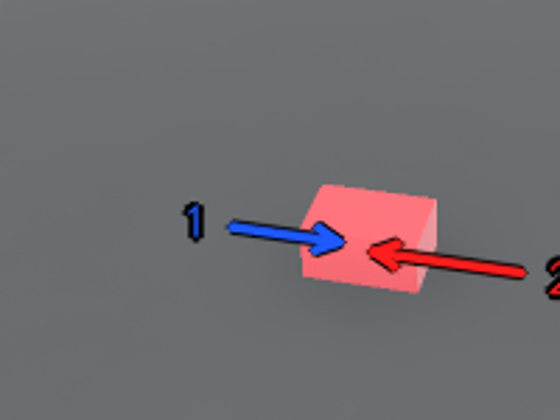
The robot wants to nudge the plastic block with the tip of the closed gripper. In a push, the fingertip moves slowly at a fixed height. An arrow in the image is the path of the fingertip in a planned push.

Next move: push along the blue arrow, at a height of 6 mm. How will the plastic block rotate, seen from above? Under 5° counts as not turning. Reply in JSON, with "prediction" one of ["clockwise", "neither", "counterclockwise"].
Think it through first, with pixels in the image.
The push goes from (232, 227) to (338, 242).
In the image, it goes mostly right.
The center of mass is at (369, 237). Projected to the push's height, it's at (370, 247).
The push's line passes through the center of mass.
Pushing right, through the center of mass, slides it with almost no turn.
Answer: {"prediction": "neither"}
